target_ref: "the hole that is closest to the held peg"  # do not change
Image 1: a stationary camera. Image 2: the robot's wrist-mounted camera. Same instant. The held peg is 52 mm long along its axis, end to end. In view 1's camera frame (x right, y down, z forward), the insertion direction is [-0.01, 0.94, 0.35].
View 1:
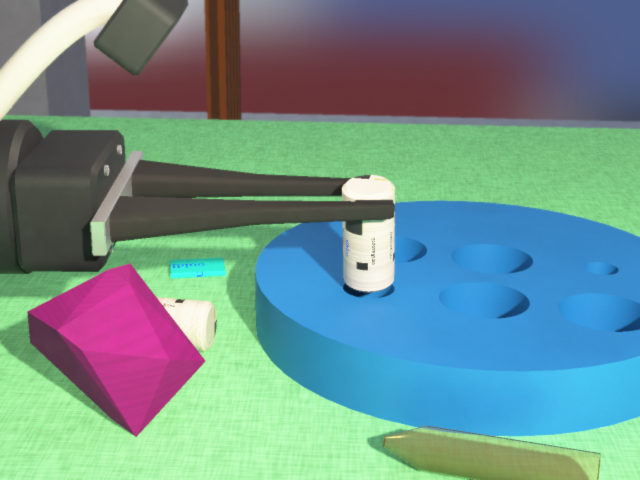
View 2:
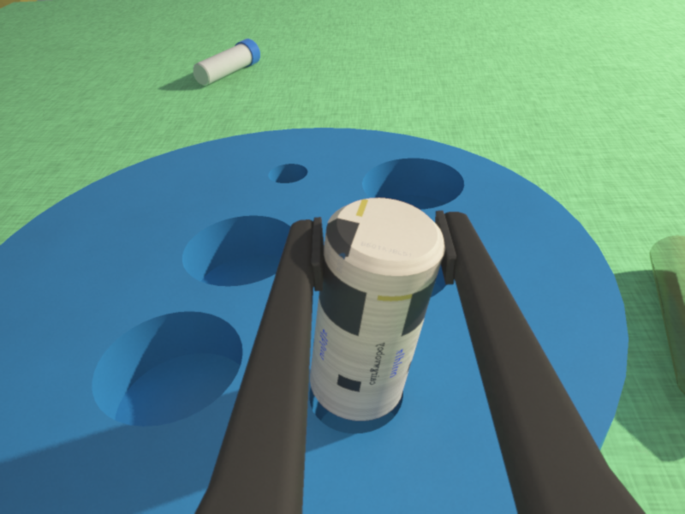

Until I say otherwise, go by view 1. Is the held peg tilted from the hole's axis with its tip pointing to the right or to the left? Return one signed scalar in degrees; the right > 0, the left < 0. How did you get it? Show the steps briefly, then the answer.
Tip at [368, 281]
50 mm back along its center line: [368, 189]
If it were straight, that would be at [372, 182]
The difference has a component of 3.3 px to the left
At about 2.15 px/mm, that's 3.3 / 2.15 = 1.5 mm
Its back end leans asin(1.5 / 50) = 2° that way, so its tip points to the right
Answer: 2
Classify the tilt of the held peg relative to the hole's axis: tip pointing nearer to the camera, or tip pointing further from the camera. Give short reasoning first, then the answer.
Tip at [368, 281]
50 mm back along its center line: [368, 189]
If it were straight, that would be at [372, 182]
The difference has a component of 5.3 px nearer to the camera
At about 0.63 px/mm, that's 5.3 / 0.63 = 8.4 mm
Its back end leans asin(8.4 / 50) = 10° that way, so its tip points further from the camera
Answer: further
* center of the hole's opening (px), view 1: [368, 288]
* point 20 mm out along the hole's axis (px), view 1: [370, 249]
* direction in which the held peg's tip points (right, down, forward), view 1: [0.03, 0.87, 0.50]
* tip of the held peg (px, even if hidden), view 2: [355, 384]
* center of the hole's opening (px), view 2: [356, 392]
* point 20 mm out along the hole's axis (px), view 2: [352, 341]
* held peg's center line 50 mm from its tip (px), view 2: [385, 236]
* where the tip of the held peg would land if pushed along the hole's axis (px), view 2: [356, 392]
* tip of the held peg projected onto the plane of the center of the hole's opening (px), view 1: [368, 288]
